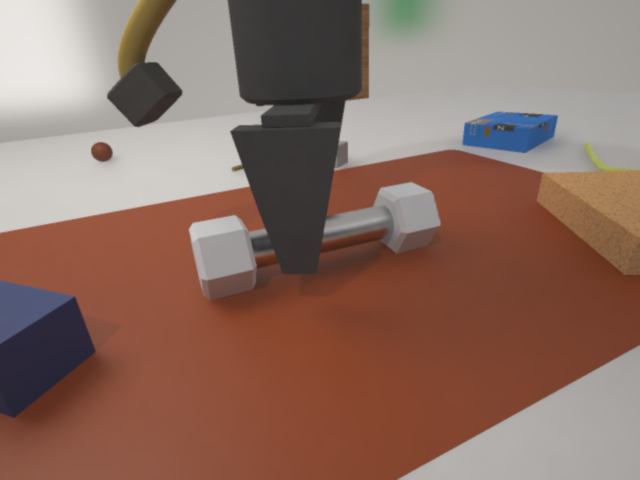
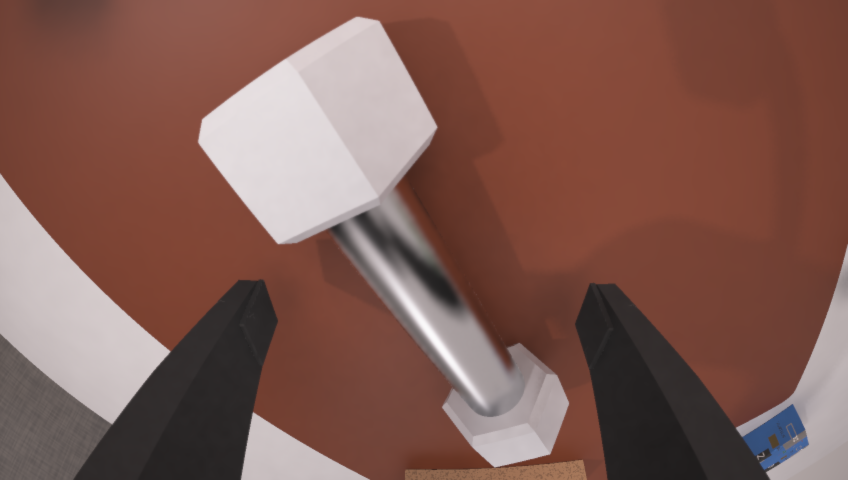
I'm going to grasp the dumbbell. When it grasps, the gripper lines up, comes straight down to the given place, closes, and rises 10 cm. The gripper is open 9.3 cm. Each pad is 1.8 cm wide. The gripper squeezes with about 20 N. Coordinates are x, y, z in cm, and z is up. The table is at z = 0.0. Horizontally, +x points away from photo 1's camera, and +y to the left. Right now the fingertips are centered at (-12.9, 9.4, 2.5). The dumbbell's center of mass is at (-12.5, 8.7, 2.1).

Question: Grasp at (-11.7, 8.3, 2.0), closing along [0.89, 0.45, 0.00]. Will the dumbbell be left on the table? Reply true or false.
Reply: false
